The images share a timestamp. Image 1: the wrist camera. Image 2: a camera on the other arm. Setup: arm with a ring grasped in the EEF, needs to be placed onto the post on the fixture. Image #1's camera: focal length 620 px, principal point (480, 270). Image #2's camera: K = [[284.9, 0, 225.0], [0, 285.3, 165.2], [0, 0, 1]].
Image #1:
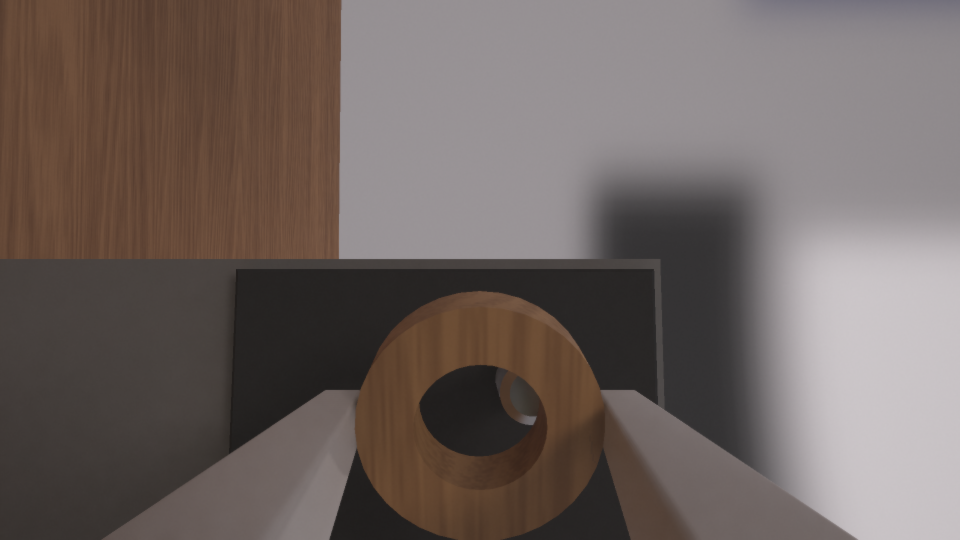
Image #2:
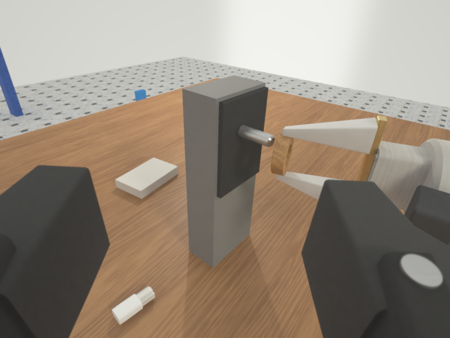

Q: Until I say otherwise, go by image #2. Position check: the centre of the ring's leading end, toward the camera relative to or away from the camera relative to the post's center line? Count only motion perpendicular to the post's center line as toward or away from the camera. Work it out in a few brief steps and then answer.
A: Leading end at (276, 152), post at (272, 141)
Gap along the axis ≈ 5.2 mm
Pushed straight on, it lands at (271, 150)
Its miss has a component of 2.5 px away from the camera
Scale that way ≈ 0.51 px/mm
Offset = 2.5 / 0.51 = 4.9 mm
Final answer: Away
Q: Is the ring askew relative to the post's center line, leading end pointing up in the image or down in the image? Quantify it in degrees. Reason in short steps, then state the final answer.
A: Leading end at (276, 152)
10 mm back along its center line: (288, 155)
If it were straight, that would be at (287, 156)
The difference has a component of 1.9 px up in the image
At about 1.2 px/mm, that's 1.9 / 1.2 = 1.6 mm
Its rear end leans asin(1.6 / 10) = 9° that way, so its leading end points down in the image
Final answer: Down, 9°
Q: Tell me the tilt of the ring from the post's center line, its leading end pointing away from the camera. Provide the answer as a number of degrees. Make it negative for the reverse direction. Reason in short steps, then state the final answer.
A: If it were straight, the ring would be seen about 66° from end-on
It's seen about 80° from end-on
Its rear end leans 80 - 66 = 14° away from the camera, so its leading end points toward the camera
Final answer: -14
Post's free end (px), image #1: (532, 393)
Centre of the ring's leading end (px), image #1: (479, 400)
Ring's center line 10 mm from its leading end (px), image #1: (480, 428)
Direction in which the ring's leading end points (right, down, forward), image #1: [-0.02, -0.19, 0.98]
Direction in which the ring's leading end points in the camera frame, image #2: [-0.92, -0.22, 0.33]
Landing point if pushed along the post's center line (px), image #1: (479, 397)
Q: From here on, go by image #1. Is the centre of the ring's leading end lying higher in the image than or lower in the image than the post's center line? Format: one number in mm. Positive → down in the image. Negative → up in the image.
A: 0.6
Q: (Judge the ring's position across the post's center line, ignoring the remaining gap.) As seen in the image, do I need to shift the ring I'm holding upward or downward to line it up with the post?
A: upward
